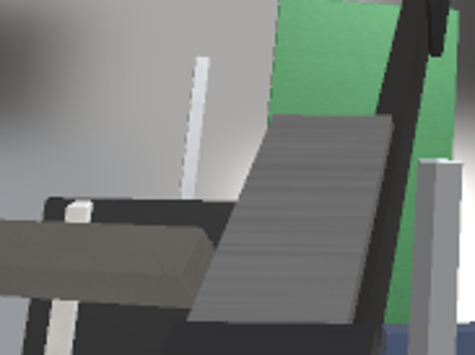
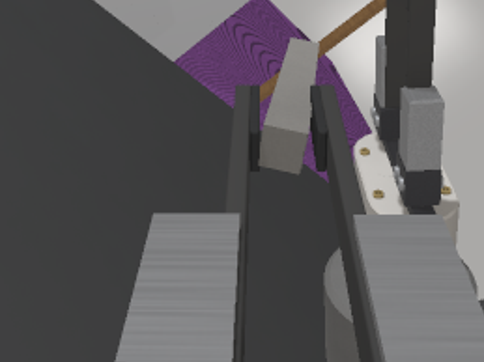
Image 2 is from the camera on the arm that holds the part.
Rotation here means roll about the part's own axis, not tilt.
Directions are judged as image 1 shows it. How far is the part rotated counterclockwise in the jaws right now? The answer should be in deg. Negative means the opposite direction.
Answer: 11
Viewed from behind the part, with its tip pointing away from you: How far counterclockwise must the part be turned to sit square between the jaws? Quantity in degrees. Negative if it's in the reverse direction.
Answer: 11
